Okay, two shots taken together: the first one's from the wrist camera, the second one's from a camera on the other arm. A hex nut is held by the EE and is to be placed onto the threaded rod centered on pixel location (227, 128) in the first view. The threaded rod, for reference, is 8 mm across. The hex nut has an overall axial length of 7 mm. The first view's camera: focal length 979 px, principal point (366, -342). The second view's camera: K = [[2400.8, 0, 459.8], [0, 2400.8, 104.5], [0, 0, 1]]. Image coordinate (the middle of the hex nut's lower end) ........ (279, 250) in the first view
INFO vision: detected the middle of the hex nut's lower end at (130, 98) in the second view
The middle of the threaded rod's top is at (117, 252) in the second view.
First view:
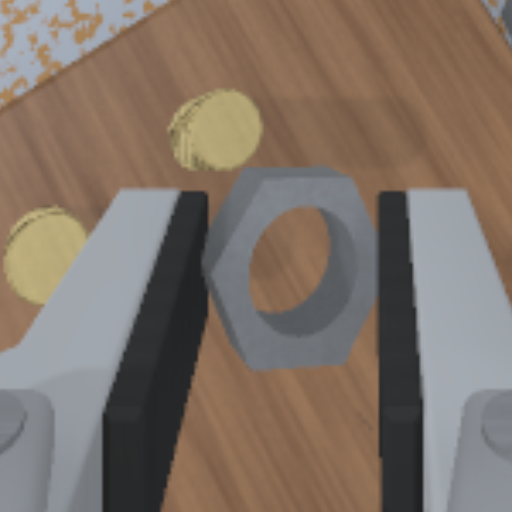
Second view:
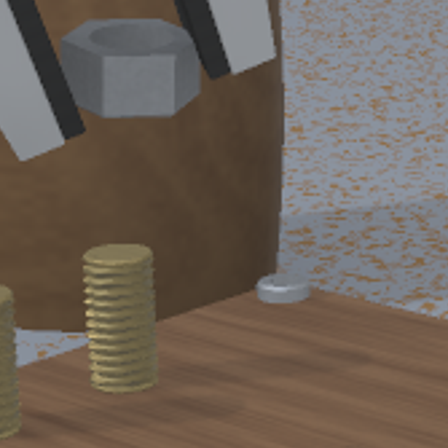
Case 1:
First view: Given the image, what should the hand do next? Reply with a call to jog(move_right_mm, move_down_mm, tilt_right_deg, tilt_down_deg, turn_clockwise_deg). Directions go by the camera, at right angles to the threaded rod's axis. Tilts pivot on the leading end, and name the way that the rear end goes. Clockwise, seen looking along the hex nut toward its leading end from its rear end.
jog(-1.2, -9.9, -3, -8, 0)
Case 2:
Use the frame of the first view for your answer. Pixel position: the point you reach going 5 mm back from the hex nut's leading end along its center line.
(297, 264)
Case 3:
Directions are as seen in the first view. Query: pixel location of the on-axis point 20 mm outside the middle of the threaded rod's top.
(272, 120)
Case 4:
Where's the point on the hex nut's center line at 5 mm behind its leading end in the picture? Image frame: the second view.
(130, 53)
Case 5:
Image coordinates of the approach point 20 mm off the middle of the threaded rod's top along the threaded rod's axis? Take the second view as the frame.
(108, 77)
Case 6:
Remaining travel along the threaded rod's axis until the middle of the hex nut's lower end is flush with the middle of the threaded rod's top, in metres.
0.0196 m
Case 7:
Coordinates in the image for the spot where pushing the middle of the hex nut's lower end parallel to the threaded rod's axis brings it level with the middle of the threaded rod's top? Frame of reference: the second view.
(139, 275)
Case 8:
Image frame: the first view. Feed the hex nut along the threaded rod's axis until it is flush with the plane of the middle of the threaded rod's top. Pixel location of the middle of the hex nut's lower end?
(231, 238)
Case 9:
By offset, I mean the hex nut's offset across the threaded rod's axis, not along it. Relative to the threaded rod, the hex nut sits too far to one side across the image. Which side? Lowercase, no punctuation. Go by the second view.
right
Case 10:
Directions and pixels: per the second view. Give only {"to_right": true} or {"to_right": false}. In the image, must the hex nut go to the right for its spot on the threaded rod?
{"to_right": false}
